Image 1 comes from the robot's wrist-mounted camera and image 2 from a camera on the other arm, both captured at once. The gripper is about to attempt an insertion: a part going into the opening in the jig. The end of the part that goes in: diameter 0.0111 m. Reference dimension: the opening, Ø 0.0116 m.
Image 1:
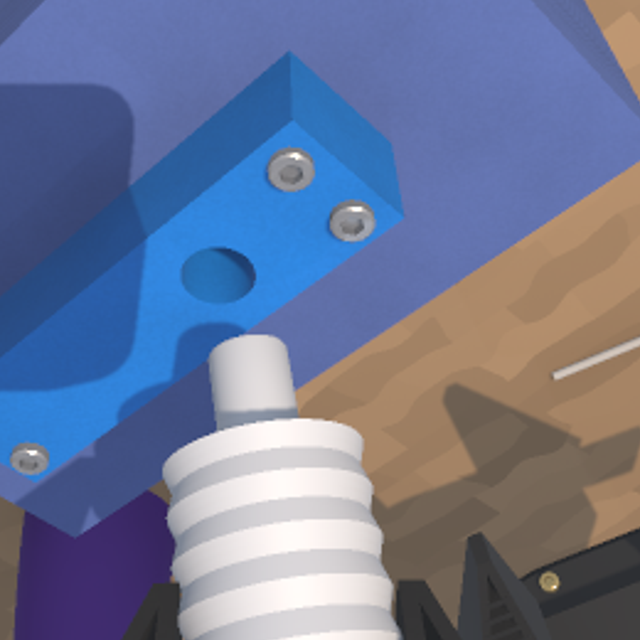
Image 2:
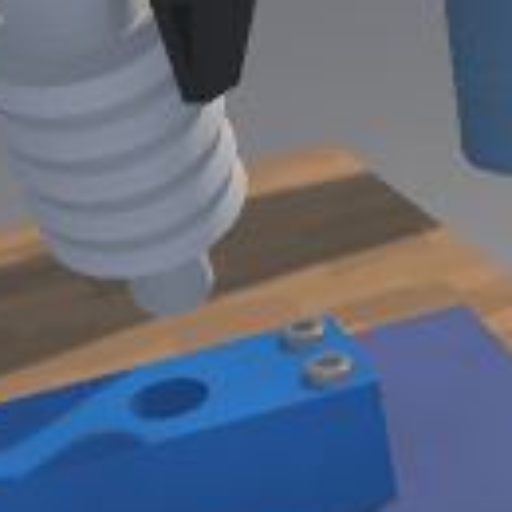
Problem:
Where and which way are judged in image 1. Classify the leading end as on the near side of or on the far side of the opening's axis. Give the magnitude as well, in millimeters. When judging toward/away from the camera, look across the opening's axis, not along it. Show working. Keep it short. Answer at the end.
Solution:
Image 1: leading end at (247, 352), opening at (218, 276)
Image 2: leading end at (174, 287), opening at (168, 398)
Let g be the gap along the axis, d the offset away from image 1's camera, and s the offset to the right in image 1
s ≈ 4.6 mm
In image 1 it looks 10.3 mm out along the axis: 0.66 g + 0.75 d - 0.02 s = 10.3
In image 2 it looks 14.2 mm out along the axis: 0.89 g - 0.34 d - 0.31 s = 14.2
Solving: g = 17.1 mm, d = -1.2 mm
So: 1.2 mm to the near side
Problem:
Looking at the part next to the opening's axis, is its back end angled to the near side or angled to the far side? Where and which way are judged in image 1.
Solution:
Far side
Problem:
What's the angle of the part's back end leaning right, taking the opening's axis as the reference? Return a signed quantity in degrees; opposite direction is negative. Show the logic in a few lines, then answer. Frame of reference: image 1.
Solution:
Leading end at (247, 352)
30 mm back along its center line: (280, 571)
If it were straight, that would be at (244, 537)
The difference has a component of 39.9 px right
At about 8.32 px/mm, that's 39.9 / 8.32 = 4.8 mm
Its back end leans asin(4.8 / 30) = 9° that way, so its leading end points left
So: 9
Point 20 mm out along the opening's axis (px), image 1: (213, 372)
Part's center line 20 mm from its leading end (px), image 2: (132, 174)
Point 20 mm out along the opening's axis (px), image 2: (136, 268)
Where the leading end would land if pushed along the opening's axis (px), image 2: (200, 398)
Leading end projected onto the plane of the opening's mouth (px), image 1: (248, 271)
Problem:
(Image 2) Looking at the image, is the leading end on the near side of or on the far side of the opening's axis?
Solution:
Near side
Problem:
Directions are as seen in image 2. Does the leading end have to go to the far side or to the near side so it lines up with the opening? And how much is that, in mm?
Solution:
2.2 mm to the far side
